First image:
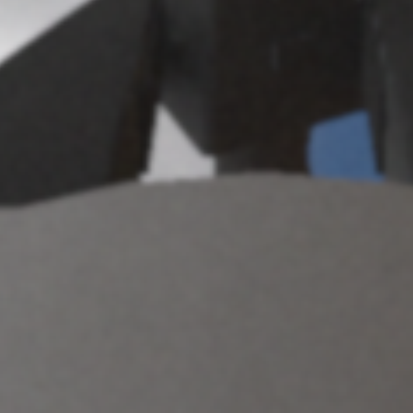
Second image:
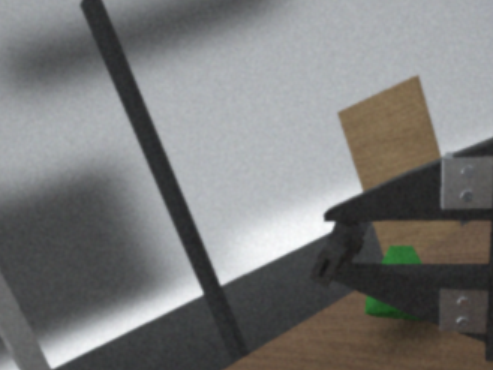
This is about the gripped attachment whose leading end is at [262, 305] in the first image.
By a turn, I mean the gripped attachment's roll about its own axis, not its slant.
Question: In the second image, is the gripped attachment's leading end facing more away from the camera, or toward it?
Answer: toward
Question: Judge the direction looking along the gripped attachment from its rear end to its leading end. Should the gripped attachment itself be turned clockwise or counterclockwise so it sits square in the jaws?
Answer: clockwise
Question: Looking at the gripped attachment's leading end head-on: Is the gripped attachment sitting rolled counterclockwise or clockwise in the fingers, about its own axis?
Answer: clockwise
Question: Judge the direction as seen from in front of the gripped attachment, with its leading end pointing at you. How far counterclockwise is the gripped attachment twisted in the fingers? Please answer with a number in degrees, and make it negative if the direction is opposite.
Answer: -27.8
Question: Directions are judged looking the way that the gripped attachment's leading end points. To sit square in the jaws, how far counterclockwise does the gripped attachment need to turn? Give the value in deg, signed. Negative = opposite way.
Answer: -27.8
